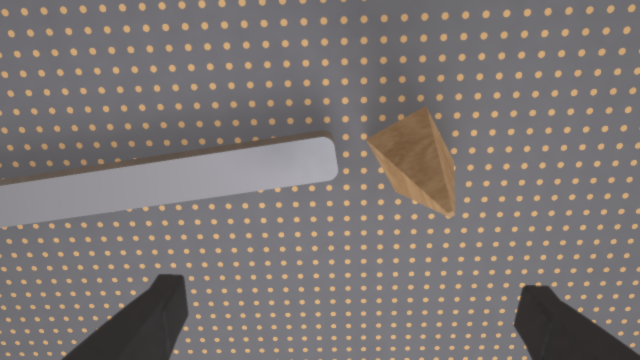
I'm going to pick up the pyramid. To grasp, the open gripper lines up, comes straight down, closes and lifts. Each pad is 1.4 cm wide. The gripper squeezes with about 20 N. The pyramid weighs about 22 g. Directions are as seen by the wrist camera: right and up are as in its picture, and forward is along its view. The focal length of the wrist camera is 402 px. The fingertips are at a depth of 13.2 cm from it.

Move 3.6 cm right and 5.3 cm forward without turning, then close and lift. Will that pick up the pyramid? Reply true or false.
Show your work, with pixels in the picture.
Open fingertips: (303, 262) and (539, 269)
Their height above the table: 5.5 cm
Way in: clear.
Between the pads: nothing. They close 2.3 cm to the side of it.
Answer: false
